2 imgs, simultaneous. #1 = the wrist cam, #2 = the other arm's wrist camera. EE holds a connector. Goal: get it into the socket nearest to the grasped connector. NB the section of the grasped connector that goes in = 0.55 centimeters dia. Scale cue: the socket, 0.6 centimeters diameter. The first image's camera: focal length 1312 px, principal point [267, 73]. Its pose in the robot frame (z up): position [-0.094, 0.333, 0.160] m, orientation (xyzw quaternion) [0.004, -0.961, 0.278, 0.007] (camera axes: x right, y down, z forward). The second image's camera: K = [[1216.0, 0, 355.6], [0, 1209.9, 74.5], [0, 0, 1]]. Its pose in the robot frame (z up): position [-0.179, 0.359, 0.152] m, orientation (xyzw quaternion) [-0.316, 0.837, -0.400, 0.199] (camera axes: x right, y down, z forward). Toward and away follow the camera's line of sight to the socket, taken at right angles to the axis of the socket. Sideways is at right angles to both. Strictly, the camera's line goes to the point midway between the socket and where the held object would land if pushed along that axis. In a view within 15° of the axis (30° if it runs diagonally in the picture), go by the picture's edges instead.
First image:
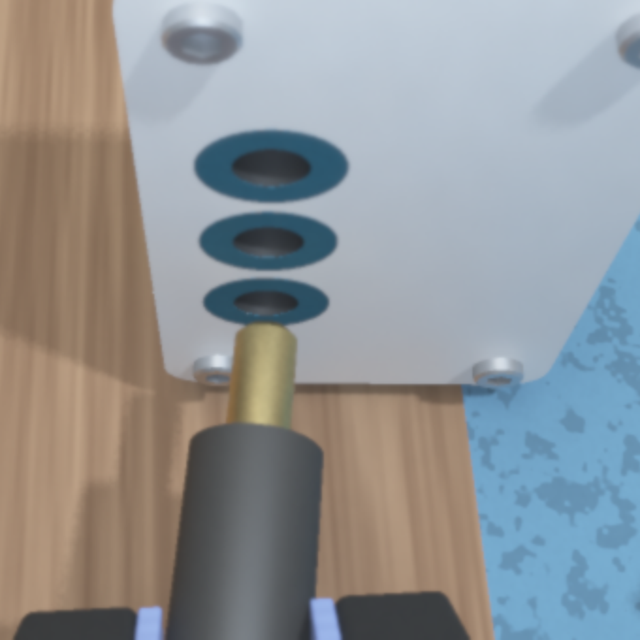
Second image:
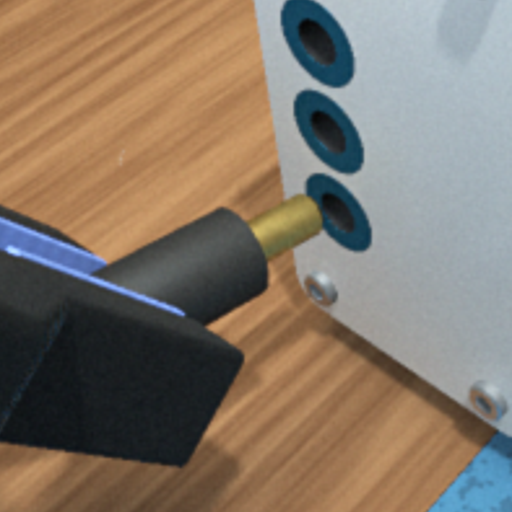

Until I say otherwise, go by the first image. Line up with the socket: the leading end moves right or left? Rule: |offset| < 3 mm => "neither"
neither
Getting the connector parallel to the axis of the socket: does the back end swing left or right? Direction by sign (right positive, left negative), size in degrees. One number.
4
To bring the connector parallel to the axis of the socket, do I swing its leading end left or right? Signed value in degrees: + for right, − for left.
-4
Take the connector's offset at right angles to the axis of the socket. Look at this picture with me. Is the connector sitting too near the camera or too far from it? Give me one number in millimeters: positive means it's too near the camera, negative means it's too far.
+3 mm
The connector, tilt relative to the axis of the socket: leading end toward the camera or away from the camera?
away
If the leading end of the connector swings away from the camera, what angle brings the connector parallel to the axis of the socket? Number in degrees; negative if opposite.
-6
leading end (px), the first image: [267, 331]
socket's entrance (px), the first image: [266, 302]
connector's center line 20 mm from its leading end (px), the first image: [246, 561]
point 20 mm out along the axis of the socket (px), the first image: [265, 528]
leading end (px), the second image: [312, 211]
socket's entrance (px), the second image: [338, 212]
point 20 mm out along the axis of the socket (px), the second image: [216, 306]
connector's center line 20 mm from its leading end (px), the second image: [174, 286]
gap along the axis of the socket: 4 mm
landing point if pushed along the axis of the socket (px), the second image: [335, 193]
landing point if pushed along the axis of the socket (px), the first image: [267, 288]
